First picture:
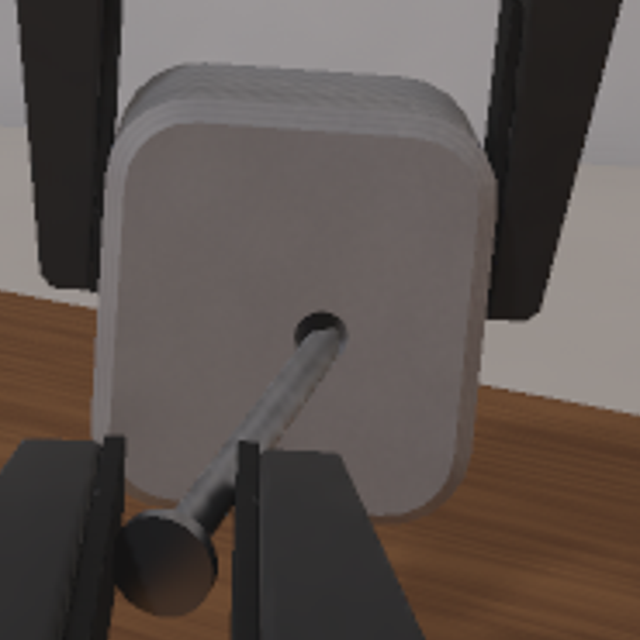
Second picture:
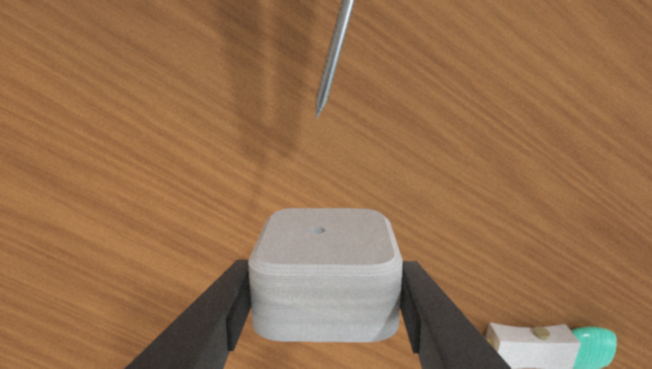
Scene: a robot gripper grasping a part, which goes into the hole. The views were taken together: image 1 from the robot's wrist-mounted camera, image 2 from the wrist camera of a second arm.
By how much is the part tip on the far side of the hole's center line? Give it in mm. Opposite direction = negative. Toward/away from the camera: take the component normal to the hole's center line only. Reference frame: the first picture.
-10
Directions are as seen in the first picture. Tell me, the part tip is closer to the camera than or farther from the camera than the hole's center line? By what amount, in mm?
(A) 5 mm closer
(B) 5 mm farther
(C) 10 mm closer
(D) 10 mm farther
C
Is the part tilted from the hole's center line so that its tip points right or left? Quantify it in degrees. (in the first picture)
right, 15.6 degrees
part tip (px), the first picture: (334, 331)
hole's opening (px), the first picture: (321, 337)
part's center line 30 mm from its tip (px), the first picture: (204, 507)
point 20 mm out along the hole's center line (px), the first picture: (330, 428)
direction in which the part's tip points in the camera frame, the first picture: [0.30, -0.20, 0.93]
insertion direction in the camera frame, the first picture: [0.03, -0.21, 0.98]
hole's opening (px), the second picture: (315, 230)
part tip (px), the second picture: (316, 118)
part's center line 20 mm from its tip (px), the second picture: (344, 12)
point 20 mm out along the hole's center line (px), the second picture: (315, 148)
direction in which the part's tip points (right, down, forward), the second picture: [-0.27, 0.92, 0.27]
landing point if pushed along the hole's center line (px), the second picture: (317, 248)
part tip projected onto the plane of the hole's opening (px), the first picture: (320, 218)
